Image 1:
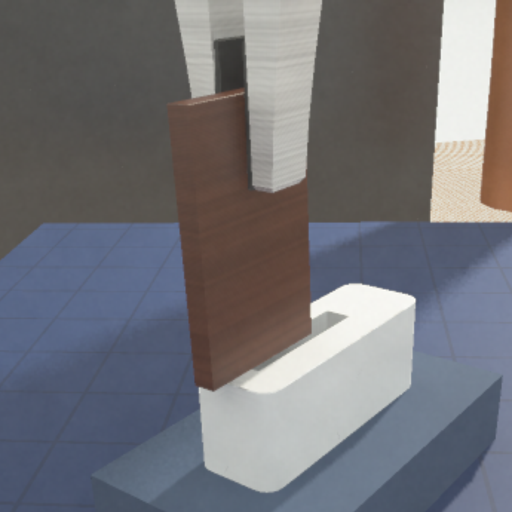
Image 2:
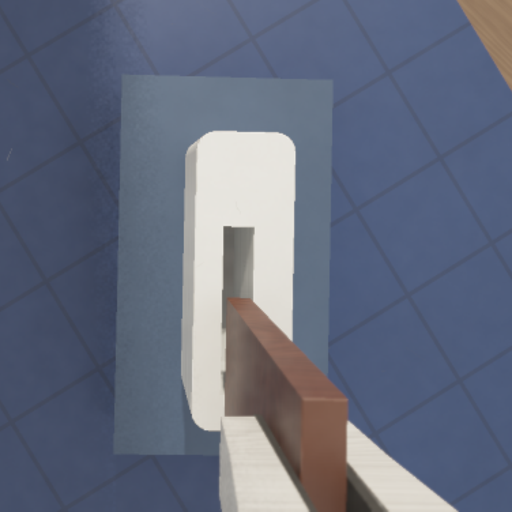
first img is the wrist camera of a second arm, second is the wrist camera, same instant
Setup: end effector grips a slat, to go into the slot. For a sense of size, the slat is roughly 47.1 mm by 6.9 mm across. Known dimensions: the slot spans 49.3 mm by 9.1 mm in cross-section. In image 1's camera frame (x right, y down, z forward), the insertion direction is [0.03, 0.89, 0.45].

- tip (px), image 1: (256, 358)
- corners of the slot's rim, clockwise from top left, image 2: (223, 226), (254, 226), (251, 395), (220, 394)

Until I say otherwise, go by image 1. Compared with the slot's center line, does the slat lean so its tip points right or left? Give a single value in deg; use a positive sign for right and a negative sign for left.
1

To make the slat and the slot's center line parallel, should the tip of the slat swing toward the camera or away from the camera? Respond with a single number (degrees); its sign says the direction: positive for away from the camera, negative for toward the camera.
1
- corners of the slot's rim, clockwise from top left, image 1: (234, 363), (327, 310), (349, 316), (258, 371)
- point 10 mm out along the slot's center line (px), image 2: (244, 318)
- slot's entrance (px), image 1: (295, 338)
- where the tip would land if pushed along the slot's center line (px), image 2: (236, 377)
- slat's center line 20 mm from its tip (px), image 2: (250, 406)
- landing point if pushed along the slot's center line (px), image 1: (257, 361)

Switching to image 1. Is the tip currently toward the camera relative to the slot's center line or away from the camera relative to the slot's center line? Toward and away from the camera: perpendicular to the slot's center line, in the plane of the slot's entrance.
toward

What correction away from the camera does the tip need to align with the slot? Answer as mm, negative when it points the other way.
15.5
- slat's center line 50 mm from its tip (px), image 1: (246, 191)

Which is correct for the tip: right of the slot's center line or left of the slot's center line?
left
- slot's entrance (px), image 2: (237, 310)
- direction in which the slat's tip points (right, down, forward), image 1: [0.05, 0.90, 0.44]
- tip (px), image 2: (236, 378)

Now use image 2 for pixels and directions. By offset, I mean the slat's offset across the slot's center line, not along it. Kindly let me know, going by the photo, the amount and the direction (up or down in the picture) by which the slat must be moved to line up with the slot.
Up, 19.6 mm

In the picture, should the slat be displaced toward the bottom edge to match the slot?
No
